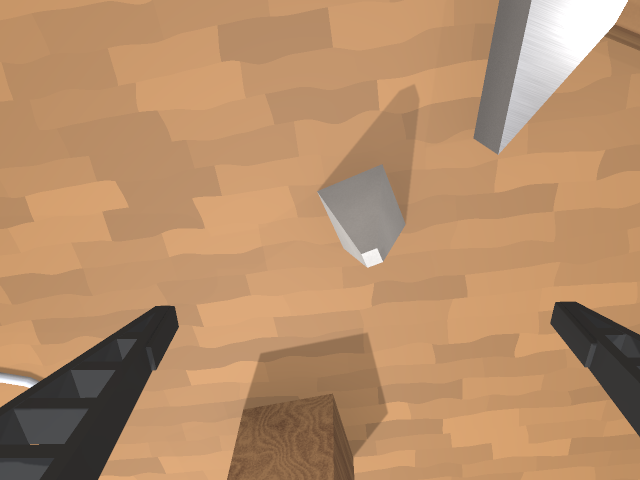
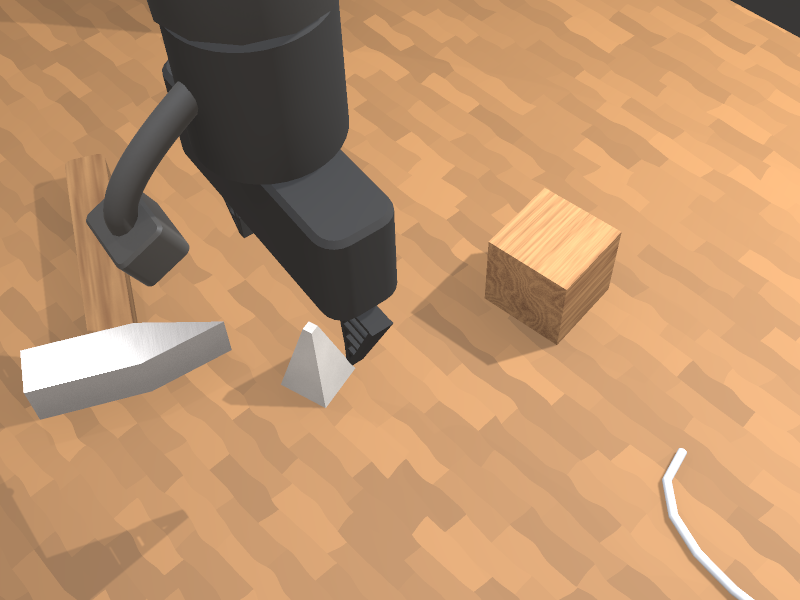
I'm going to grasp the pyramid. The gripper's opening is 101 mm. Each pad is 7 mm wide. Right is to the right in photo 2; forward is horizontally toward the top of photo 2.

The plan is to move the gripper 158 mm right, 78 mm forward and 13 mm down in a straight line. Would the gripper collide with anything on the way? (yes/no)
no
